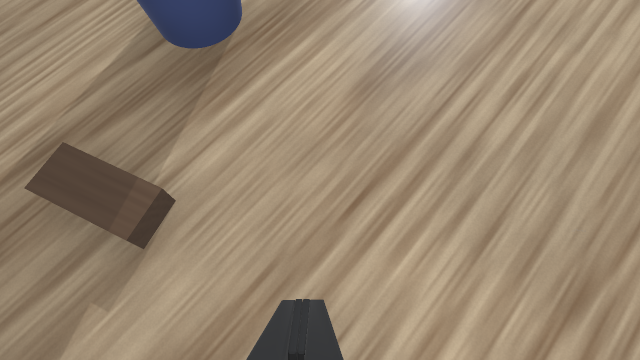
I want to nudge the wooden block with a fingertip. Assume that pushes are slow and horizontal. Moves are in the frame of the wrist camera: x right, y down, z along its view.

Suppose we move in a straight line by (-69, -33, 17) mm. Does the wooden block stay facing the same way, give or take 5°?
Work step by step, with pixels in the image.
The push goes from (303, 305) to (129, 208).
In the image, it goes mostly left.
The center of mass is at (102, 194).
The push's line passes through the center of mass.
Pushing left, through the center of mass, slides it with almost no turn.
Answer: Yes
